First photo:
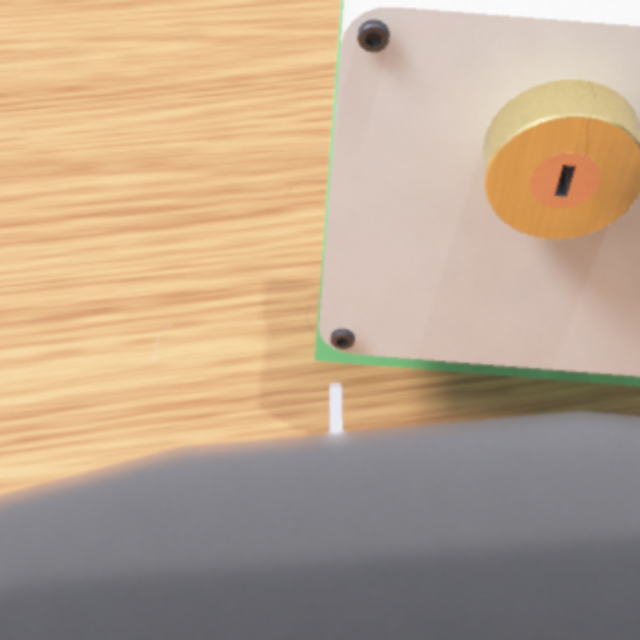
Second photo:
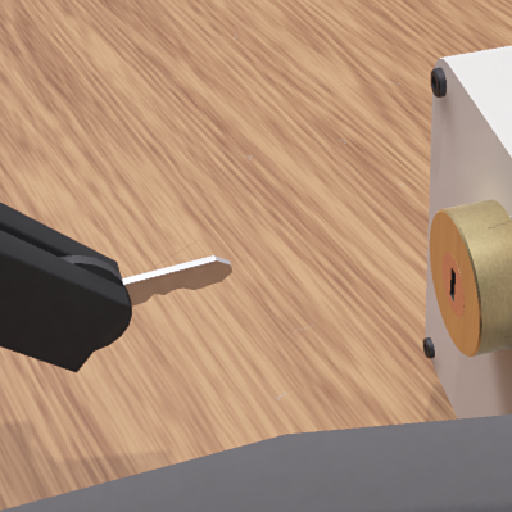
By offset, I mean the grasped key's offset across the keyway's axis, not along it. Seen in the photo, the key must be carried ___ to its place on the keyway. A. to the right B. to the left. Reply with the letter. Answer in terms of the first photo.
A
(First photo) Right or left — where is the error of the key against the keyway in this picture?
Left
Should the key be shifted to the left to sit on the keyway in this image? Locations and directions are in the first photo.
No
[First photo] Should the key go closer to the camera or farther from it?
Closer
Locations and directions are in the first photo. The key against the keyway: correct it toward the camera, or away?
toward the camera
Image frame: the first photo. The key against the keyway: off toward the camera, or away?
away
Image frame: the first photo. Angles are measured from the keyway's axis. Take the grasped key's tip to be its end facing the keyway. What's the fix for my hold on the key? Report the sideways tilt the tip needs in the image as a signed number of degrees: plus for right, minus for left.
3°
